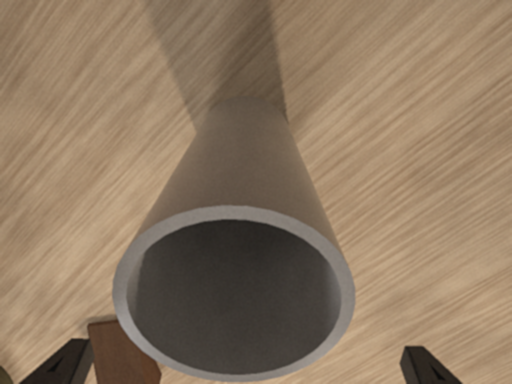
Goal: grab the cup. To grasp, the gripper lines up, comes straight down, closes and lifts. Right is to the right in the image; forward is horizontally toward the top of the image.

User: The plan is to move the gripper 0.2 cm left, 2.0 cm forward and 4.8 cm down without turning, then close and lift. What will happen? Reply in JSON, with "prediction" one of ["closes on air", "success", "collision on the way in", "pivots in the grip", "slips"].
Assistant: {"prediction": "success"}
